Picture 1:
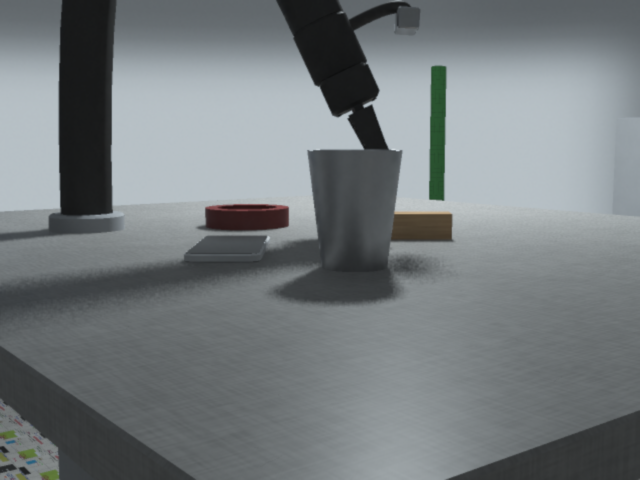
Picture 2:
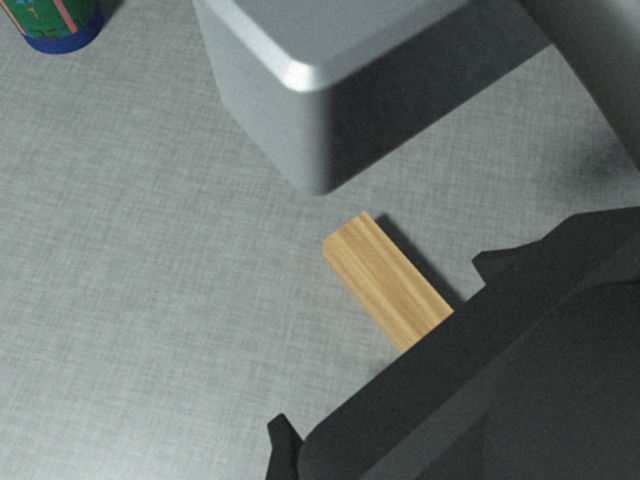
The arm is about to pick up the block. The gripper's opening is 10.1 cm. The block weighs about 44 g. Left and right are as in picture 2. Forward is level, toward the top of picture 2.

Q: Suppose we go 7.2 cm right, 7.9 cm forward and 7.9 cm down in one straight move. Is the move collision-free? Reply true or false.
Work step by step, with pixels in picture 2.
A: Path of the gripper's tip: (396, 352) to (485, 246)
Height above the table: 8.5 cm to 0.6 cm
After 9.2 cm, a finger hits the block at (407, 341).
Answer: false
